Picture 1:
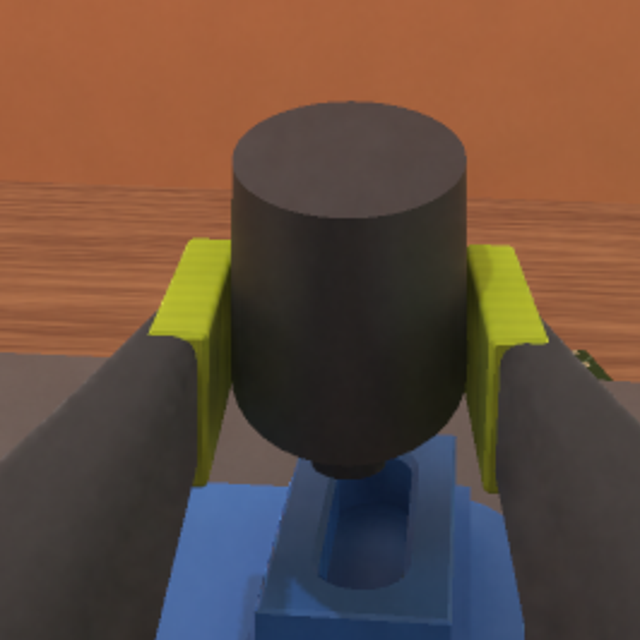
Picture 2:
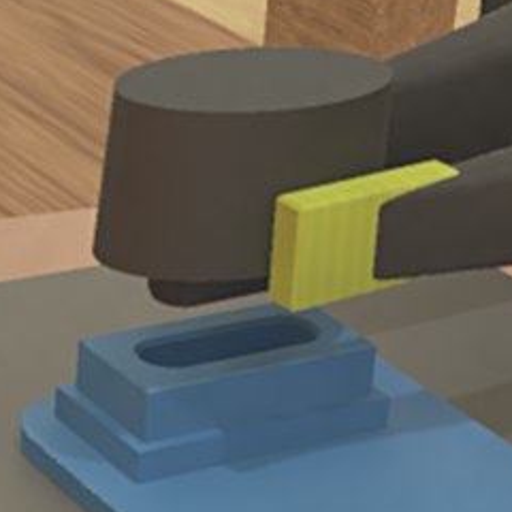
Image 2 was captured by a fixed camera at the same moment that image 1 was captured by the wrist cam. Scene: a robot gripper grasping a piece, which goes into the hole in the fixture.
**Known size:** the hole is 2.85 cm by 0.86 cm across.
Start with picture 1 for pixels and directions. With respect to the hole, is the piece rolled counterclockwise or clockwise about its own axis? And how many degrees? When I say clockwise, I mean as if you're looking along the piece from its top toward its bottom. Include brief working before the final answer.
Across its bottom, its midline runs from [314, 417] to [384, 417]
Matched to the hole, that would run from [314, 415] to [384, 418]
So it's rolled about 5° counterclockwise
So: counterclockwise, 5°
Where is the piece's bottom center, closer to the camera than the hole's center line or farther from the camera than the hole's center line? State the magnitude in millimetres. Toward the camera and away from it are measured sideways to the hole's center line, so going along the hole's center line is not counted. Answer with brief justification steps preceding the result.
Picture 1: bottom at [349, 417], hole at [368, 510]
Picture 2: bottom at [232, 285], hole at [229, 340]
Let g be the gap along the axis, d the offset away from picture 1's camera, and s the offset to the right in picture 1
s ≈ -2.3 mm
In picture 1 it looks 9.7 mm out along the axis: 0.87 g + 0.49 d = 9.7
In picture 2 it looks 7.7 mm out along the axis: 0.91 g - 0.26 d + 0.32 s = 7.7
Solving: g = 9.9 mm, d = 2.2 mm
So: farther, 2.2 mm
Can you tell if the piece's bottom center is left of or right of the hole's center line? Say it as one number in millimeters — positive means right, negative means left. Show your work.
Bottom at [349, 417], hole at [368, 510]
Gap along the axis ≈ 9.9 mm
Pushed straight in, it lands at [348, 500]
Its miss has a component of 20.7 px left
Scale that way ≈ 9.12 px/mm
Offset = 20.7 / 9.12 = 2.3 mm
So: -2.3
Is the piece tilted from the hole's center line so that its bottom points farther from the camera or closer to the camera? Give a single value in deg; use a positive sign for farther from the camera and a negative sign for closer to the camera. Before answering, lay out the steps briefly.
If it were straight, the piece would be seen about 64° from end-on
It's seen about 63° from end-on
Its top leans 64 - 63 = 1° closer to the camera, so its bottom points farther from the camera
So: 1
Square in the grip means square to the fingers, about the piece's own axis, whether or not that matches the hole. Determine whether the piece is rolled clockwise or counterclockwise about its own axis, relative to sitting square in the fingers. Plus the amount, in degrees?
0°
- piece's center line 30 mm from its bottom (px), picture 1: [349, 152]
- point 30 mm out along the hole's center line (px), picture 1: [373, 248]
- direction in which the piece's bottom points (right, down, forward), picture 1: [0.00, 0.97, 0.22]
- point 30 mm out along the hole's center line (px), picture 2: [247, 141]
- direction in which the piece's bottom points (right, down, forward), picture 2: [-0.10, 0.91, 0.40]
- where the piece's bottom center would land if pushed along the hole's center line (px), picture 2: [226, 349]
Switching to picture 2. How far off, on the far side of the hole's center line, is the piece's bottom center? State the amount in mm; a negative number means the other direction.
-3.1
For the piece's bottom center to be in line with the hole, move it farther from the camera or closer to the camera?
farther
